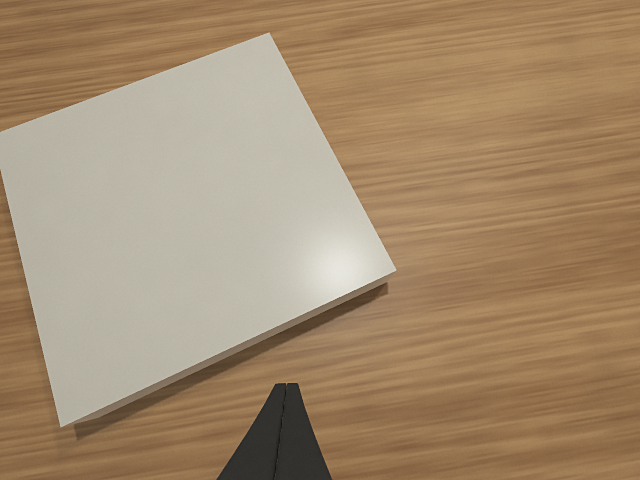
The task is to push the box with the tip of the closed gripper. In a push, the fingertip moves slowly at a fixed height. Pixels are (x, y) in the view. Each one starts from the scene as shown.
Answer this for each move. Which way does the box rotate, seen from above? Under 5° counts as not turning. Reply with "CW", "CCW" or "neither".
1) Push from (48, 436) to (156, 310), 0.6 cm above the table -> CCW
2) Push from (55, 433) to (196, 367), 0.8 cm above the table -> CCW
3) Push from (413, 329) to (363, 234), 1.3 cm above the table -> CCW
